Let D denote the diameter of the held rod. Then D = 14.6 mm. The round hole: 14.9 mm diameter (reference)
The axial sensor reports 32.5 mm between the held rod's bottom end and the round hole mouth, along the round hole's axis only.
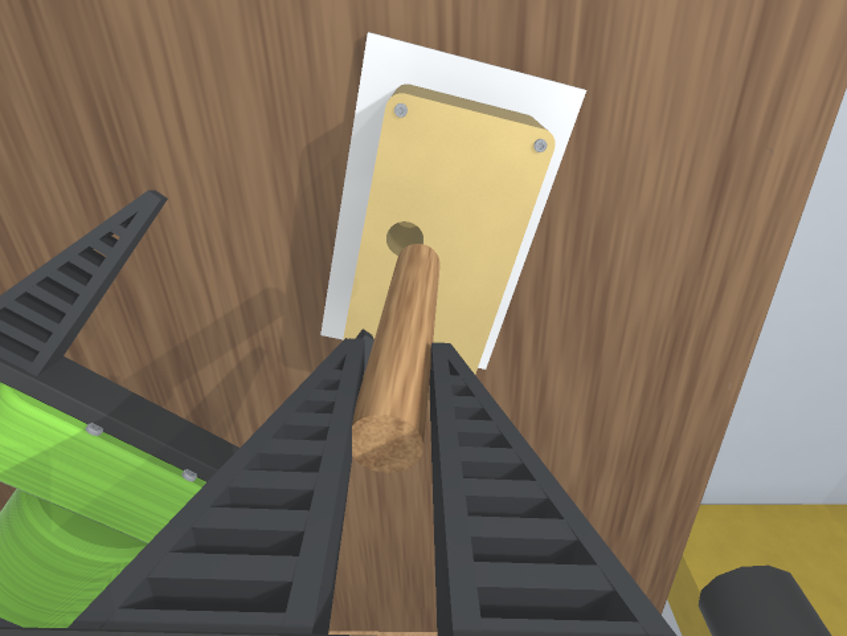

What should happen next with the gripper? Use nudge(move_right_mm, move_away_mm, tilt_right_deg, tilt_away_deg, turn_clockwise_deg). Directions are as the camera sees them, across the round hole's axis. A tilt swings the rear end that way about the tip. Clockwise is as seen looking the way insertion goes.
nudge(-5.9, 4.3, 2, 0, 0)
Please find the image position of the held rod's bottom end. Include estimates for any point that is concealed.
(418, 264)
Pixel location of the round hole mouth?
(405, 239)
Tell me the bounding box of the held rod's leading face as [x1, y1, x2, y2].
[396, 243, 439, 283]
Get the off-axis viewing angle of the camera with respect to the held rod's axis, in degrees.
24 deg
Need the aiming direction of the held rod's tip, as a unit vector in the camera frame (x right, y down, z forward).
[0.07, -0.49, 0.87]
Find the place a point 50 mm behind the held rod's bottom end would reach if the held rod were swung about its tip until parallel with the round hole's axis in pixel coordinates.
(412, 343)
